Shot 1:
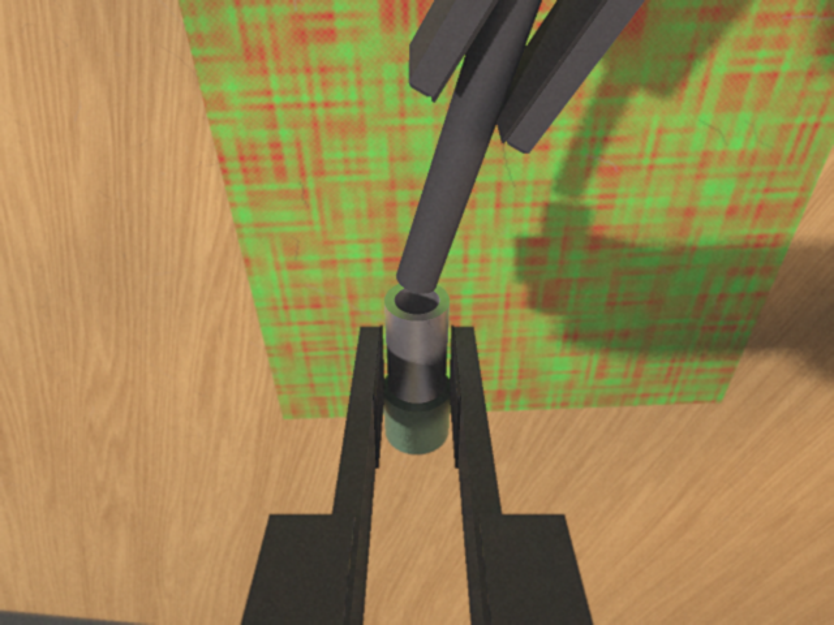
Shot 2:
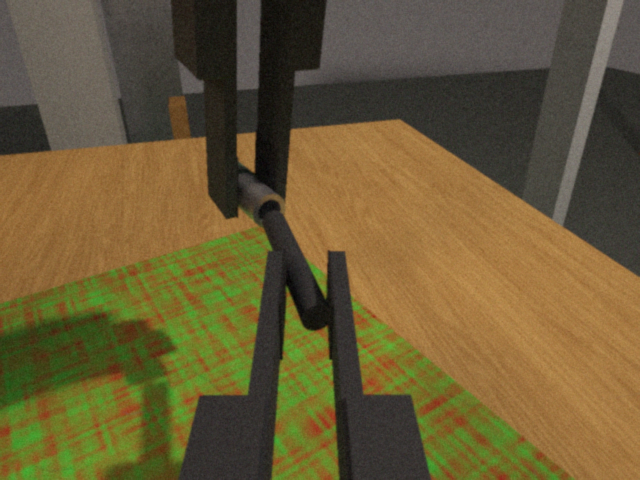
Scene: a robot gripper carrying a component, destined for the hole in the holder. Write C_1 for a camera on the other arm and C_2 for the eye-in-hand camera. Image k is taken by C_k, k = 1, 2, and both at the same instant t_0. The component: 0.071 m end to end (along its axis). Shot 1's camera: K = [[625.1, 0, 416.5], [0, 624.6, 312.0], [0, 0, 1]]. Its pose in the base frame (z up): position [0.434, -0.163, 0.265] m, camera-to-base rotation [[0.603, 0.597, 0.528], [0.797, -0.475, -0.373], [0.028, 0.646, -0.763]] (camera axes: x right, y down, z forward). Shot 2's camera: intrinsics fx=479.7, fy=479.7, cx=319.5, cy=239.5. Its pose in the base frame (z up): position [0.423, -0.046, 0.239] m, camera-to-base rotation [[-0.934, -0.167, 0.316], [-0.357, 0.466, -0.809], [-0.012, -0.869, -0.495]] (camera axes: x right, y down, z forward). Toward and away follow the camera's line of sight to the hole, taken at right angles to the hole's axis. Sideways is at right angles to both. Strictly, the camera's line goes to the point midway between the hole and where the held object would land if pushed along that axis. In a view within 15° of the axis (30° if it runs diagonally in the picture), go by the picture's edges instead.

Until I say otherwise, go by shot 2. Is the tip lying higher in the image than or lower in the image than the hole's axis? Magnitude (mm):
Lower, 2 mm

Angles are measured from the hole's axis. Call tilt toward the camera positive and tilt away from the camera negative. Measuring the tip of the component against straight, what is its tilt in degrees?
-10°

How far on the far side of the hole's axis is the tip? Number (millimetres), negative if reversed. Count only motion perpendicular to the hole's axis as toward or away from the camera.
3

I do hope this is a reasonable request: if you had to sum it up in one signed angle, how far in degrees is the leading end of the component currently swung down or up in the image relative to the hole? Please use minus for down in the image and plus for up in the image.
+12°

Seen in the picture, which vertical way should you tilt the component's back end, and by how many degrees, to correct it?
Up, 12°
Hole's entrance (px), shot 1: (416, 299)
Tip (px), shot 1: (416, 280)
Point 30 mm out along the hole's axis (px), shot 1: (416, 194)
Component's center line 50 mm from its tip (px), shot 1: (481, 91)
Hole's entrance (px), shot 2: (269, 211)
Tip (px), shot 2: (273, 221)
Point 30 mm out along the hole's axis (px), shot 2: (302, 239)
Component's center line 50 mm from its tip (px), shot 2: (301, 282)
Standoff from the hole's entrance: 3 mm
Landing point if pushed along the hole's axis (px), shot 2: (270, 218)
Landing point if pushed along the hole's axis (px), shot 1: (416, 290)
